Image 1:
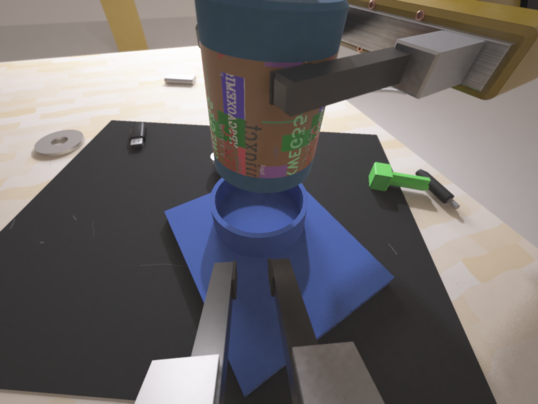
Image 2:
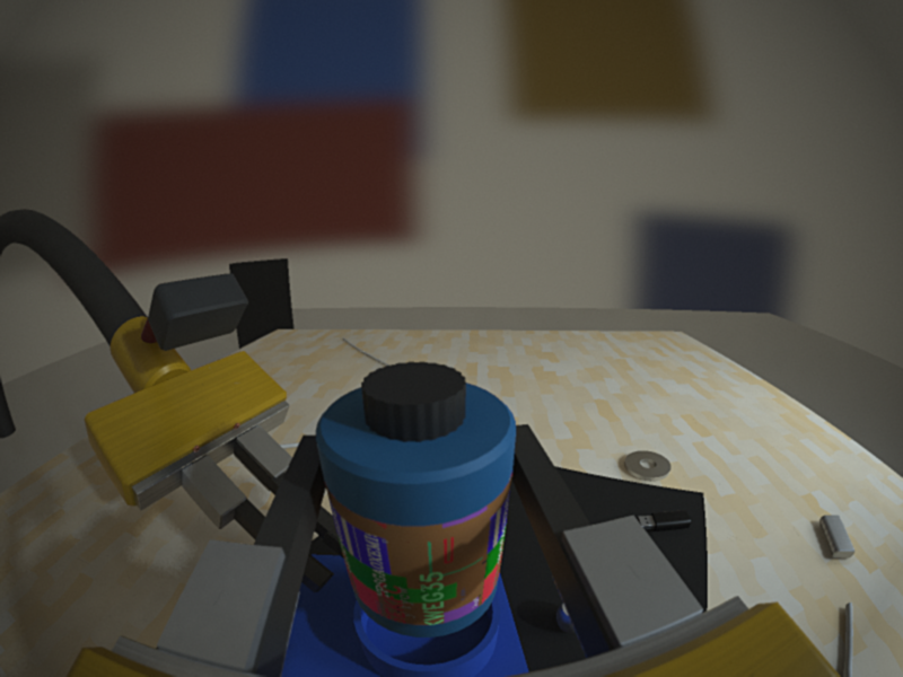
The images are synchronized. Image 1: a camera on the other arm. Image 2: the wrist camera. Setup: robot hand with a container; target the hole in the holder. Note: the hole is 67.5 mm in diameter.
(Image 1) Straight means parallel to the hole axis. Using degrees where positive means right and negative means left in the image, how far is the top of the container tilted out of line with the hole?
2°

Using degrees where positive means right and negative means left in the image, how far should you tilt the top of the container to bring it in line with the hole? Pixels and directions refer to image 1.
-2°

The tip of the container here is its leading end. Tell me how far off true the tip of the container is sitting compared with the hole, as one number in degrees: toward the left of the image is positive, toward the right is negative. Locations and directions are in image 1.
2°

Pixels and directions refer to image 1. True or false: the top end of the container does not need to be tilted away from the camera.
True

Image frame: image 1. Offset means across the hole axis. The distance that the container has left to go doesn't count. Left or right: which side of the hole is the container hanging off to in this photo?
right

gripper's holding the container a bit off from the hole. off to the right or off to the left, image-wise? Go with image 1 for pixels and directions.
to the right

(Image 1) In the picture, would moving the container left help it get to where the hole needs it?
Yes

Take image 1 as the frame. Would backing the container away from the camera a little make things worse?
Yes

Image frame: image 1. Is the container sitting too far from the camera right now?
Yes

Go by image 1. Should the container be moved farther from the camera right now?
No
